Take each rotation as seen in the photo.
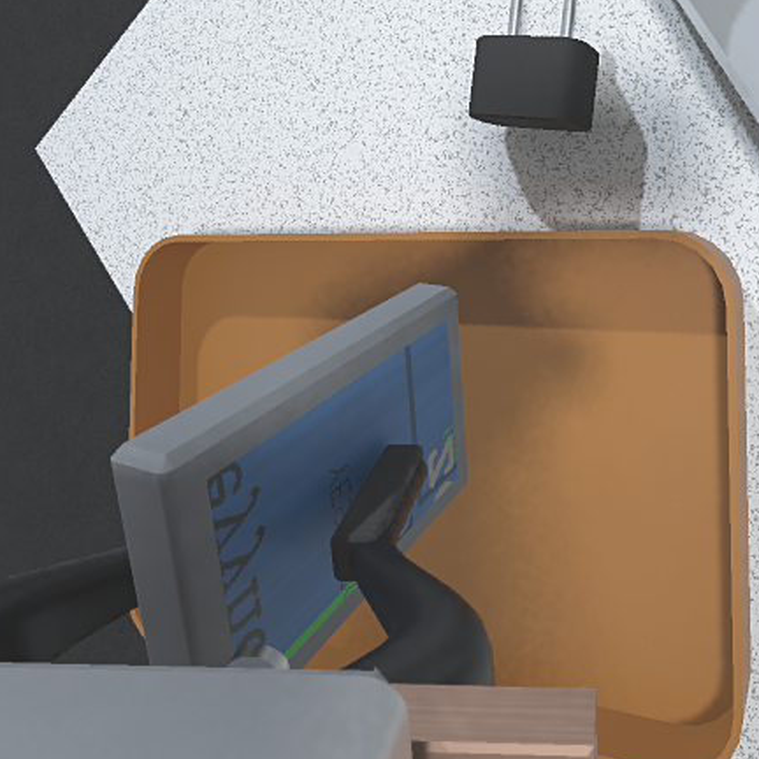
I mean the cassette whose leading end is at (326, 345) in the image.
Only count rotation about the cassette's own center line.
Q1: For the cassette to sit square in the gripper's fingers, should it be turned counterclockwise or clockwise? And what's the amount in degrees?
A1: counterclockwise, 18°

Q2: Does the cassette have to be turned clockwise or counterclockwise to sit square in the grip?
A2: counterclockwise
